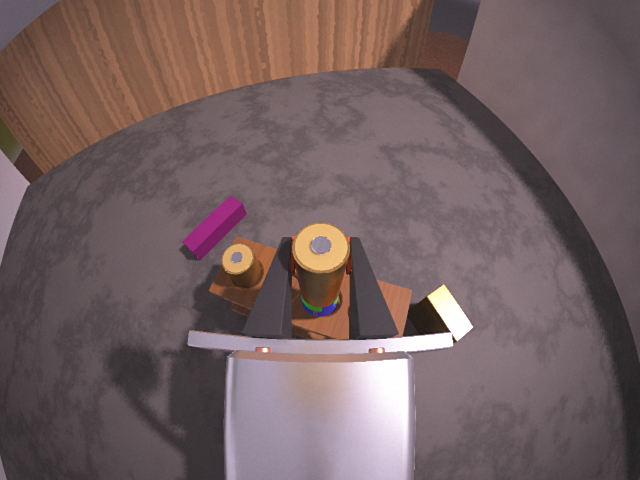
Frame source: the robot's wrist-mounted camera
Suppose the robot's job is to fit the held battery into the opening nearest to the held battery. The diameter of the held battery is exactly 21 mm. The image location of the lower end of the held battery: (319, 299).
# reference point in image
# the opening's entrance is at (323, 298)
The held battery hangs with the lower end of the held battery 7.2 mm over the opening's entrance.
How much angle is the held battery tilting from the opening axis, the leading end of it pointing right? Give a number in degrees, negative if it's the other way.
-1
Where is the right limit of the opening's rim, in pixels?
(340, 299)
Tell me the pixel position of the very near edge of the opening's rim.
(323, 315)
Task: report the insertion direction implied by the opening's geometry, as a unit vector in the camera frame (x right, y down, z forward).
[0.00, 0.49, 0.87]
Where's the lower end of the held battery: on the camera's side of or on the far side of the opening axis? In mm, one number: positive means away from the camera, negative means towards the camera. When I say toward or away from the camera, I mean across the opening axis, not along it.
-3
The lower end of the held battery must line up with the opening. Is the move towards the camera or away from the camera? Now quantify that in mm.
Away, 3 mm
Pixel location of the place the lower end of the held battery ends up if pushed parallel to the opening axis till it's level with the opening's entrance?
(319, 303)
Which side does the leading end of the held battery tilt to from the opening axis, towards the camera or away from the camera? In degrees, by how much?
0°
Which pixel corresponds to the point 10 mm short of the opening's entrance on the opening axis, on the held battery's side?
(323, 294)
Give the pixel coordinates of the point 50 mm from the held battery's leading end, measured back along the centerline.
(320, 267)
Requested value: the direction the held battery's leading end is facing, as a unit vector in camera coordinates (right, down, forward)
[-0.01, 0.49, 0.87]
